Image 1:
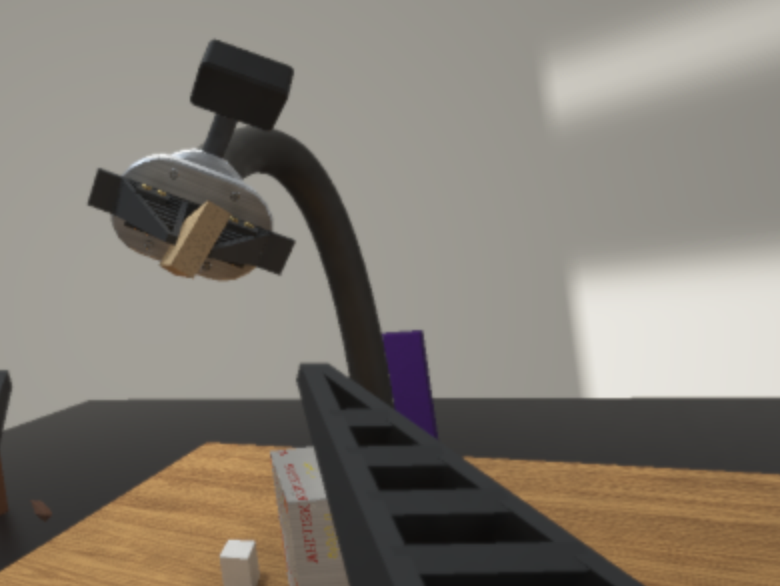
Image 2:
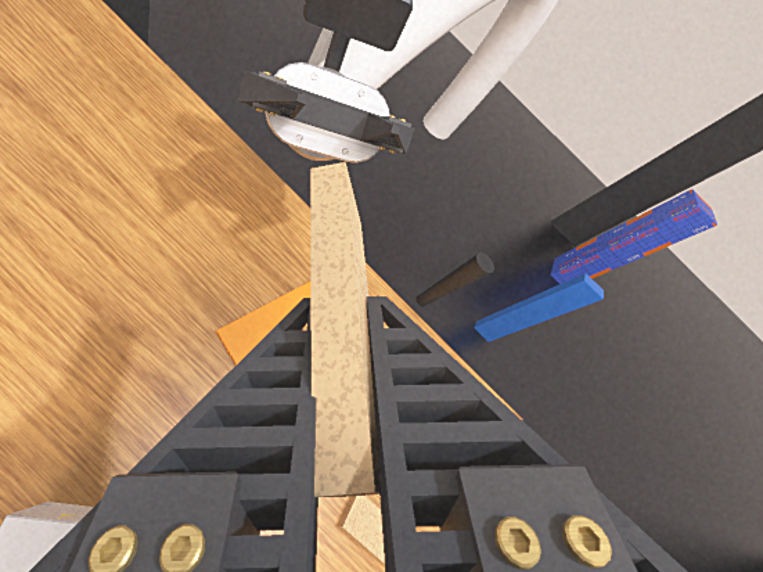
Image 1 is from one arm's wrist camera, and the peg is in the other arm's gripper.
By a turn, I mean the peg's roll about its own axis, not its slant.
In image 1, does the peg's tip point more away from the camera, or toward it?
toward
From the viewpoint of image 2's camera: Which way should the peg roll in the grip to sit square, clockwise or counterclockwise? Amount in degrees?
11° clockwise
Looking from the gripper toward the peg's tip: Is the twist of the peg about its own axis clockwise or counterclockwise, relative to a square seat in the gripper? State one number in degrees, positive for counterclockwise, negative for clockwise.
11
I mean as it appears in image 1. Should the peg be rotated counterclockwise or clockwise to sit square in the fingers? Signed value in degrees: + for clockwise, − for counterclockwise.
-11
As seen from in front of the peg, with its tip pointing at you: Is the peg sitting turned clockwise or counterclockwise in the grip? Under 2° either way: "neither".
clockwise
